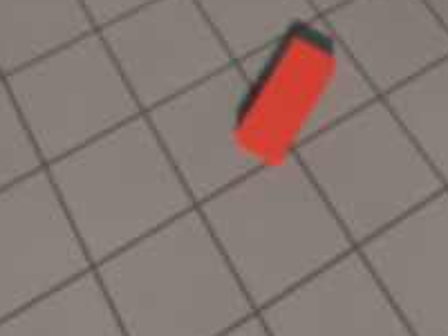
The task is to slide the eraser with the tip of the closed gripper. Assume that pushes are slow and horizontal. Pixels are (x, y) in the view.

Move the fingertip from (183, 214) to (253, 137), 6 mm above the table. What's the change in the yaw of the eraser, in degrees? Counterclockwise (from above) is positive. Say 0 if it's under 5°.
0
